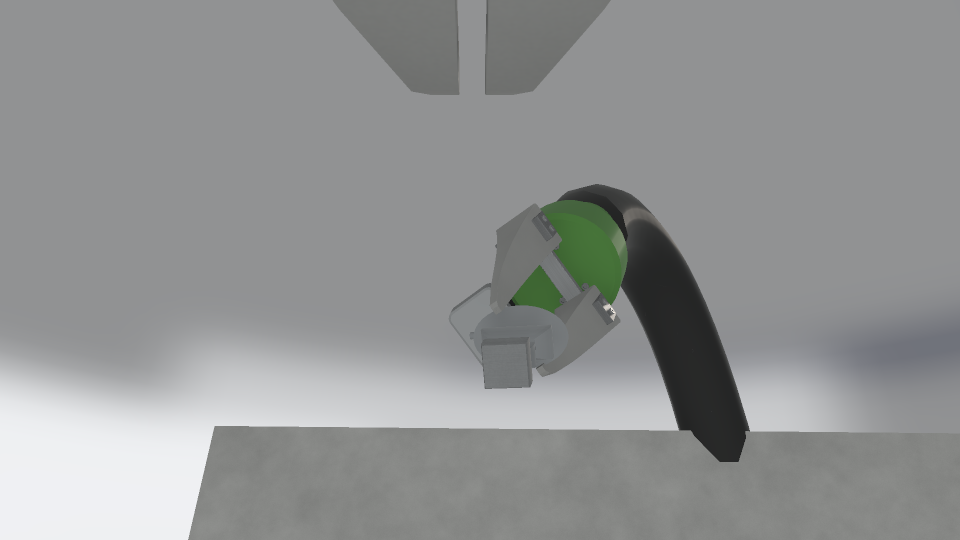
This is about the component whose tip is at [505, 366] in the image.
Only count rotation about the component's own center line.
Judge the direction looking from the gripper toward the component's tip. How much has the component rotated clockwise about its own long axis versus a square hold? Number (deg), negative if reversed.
-31
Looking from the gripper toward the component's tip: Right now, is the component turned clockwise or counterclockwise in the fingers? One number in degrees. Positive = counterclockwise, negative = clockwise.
31
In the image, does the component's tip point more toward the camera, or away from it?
Toward
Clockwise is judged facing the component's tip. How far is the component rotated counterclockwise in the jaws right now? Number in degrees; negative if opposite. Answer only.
-31
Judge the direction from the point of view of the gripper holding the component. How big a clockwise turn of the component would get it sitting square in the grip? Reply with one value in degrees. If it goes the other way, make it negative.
31
